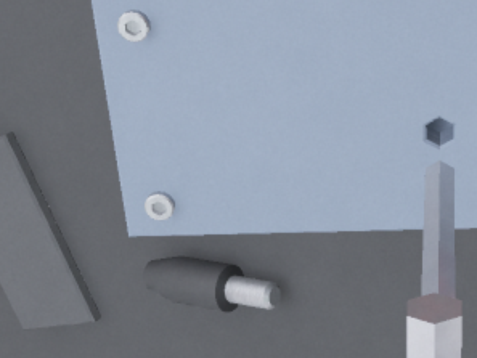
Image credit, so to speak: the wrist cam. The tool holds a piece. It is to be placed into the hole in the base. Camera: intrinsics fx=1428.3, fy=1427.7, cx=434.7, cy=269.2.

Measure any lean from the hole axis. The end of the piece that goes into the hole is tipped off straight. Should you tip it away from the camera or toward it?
toward
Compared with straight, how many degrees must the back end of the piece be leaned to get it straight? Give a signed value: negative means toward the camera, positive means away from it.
+2°
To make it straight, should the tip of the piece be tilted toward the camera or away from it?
The tip should be tilted 2° toward the camera.
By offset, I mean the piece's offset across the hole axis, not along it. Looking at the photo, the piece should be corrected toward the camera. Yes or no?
No
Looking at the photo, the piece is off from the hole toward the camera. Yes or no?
Yes
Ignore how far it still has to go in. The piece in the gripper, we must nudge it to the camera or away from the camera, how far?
Away from the camera, 6 mm.
